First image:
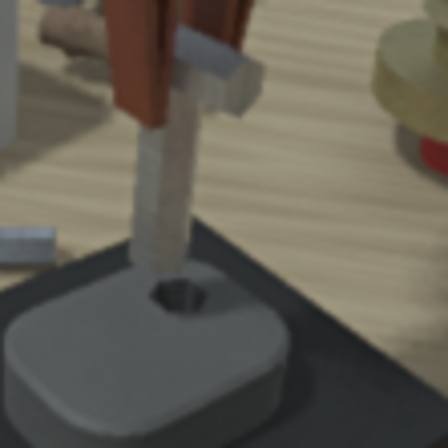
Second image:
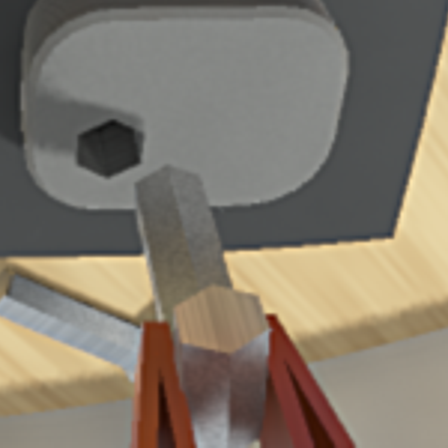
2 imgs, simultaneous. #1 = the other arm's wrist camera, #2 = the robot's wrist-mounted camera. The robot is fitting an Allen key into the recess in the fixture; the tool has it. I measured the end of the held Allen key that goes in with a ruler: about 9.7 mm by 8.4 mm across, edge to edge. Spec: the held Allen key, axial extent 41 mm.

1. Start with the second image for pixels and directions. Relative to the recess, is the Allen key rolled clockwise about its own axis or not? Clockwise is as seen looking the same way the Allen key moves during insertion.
No
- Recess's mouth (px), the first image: (178, 295)
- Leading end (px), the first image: (158, 259)
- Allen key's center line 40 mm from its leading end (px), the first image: (179, 28)
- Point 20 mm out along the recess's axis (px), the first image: (189, 194)
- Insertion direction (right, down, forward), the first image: [-0.08, 0.83, 0.55]
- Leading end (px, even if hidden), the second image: (166, 190)
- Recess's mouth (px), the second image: (110, 149)
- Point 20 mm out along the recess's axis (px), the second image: (128, 245)
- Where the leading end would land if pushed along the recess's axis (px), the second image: (155, 144)
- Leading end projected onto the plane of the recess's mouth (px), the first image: (153, 310)

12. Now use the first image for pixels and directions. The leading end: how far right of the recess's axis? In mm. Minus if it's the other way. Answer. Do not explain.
-3.9
